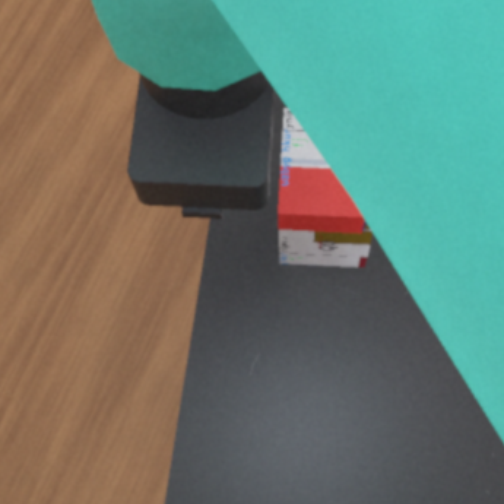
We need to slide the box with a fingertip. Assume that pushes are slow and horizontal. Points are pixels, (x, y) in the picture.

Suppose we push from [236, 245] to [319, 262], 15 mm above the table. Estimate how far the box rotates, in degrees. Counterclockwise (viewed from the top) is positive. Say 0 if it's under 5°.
30
